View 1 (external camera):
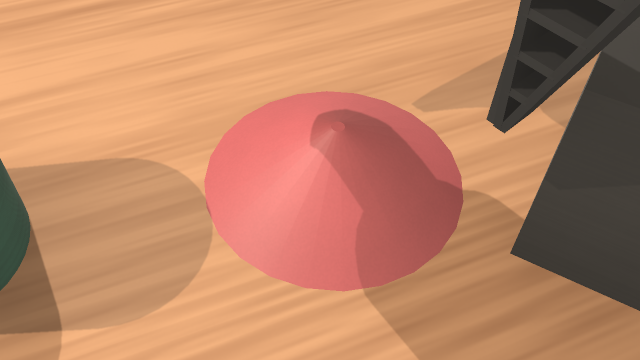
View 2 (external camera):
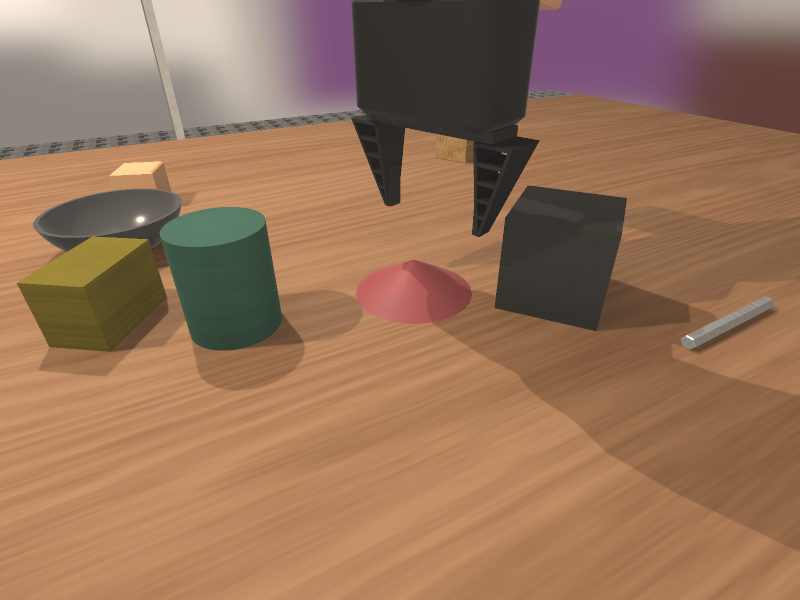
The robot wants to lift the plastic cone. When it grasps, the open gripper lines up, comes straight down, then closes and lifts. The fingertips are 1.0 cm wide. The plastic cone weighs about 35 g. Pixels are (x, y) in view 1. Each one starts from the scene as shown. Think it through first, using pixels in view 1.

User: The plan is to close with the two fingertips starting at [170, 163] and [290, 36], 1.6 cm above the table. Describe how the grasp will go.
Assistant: Way in: clear.
Between the pads: nothing. They close 1.1 cm short of it.
Answer: The fingers miss it, and close on air.

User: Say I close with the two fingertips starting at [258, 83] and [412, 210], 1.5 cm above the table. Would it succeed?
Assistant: Way in: clear.
The fingers overlap it by 0.7 cm from their tips.
They meet a corner or a slope.
That's too steep for friction to hold.
Answer: No
